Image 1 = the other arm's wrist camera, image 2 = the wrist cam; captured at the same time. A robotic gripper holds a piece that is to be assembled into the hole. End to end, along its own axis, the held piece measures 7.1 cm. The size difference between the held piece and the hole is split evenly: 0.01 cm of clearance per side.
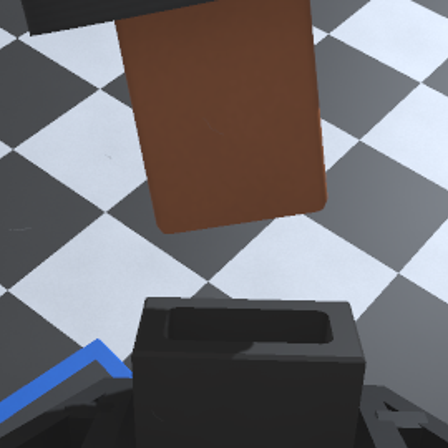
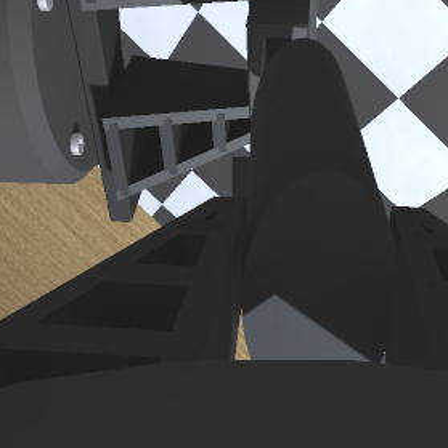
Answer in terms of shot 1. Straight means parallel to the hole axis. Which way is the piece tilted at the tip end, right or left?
Right
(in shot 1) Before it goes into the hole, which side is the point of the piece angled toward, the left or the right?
It's angled toward the right.
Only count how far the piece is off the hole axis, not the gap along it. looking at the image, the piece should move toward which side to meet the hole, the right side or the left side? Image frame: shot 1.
the right side
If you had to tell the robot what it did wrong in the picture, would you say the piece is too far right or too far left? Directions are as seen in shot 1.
I'd say it's too far left.
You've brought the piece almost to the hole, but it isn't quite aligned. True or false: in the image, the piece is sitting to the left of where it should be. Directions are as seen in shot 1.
True
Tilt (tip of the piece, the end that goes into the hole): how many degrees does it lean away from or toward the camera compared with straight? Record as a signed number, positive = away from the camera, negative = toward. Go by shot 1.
-3.9°
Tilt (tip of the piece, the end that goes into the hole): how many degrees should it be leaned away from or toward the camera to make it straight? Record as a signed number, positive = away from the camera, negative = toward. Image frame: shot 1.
3.9°
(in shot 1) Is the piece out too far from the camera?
Yes
